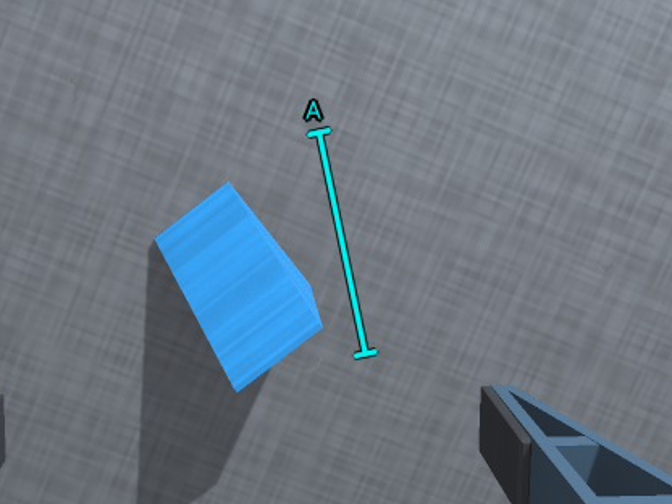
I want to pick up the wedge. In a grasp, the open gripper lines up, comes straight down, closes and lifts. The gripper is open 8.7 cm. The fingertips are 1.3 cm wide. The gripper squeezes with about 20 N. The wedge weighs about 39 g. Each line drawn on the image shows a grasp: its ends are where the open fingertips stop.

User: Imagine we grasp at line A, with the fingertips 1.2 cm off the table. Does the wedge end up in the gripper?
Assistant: No
